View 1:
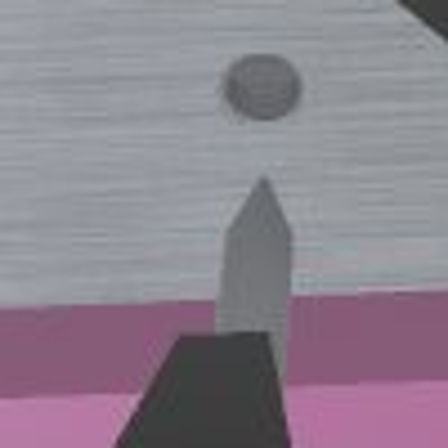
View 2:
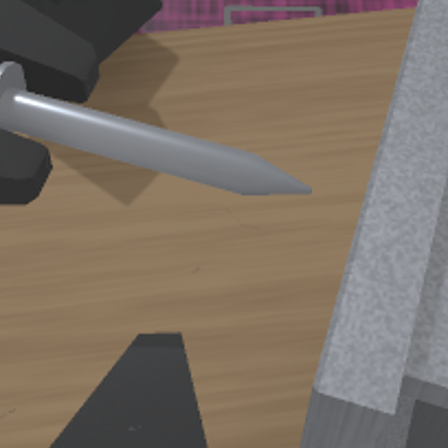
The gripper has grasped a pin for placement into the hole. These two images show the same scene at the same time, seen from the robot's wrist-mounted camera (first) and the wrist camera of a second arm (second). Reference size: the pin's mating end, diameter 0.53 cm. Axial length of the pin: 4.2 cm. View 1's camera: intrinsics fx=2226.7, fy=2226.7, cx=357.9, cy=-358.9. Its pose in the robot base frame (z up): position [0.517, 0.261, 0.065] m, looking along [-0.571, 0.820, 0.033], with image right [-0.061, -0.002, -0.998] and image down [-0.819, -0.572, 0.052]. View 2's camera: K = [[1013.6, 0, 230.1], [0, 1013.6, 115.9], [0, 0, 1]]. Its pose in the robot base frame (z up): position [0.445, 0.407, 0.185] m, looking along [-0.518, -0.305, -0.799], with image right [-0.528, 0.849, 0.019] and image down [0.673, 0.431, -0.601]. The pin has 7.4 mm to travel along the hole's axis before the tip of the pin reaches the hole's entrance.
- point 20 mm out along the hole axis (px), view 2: [203, 186]
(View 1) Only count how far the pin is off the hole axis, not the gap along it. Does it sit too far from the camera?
Yes.
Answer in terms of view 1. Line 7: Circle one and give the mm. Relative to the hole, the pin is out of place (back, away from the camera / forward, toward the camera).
Back, away from the camera, 3.4 mm
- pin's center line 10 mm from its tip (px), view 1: [257, 257]
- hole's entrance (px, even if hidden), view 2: [364, 230]
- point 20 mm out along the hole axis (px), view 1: [248, 238]
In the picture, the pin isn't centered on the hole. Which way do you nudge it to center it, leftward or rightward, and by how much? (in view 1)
Leftward, 0.8 mm
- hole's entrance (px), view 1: [263, 92]
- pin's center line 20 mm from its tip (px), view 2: [156, 148]
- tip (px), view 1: [264, 180]
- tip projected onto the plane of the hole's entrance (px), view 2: [370, 207]
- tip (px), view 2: [311, 191]
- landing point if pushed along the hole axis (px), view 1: [269, 129]
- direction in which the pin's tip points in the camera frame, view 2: [0.95, 0.25, -0.17]
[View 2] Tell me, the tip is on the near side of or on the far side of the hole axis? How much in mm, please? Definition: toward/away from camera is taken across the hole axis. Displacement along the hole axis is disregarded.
2.1 mm to the far side
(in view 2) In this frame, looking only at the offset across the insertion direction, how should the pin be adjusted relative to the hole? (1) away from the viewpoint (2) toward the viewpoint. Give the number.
2
